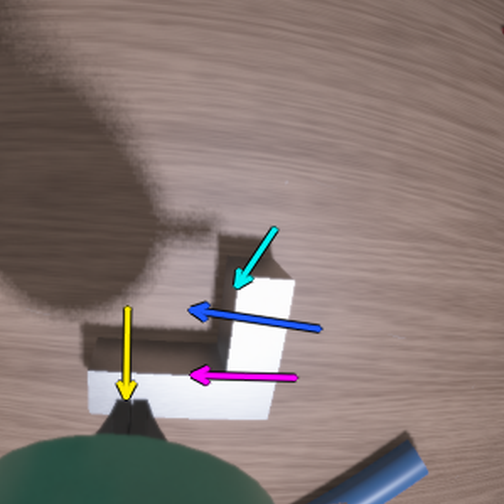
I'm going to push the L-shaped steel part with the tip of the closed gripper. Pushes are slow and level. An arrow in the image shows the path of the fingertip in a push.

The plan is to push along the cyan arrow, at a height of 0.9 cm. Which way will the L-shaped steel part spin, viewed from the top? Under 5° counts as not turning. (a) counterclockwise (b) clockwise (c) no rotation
c
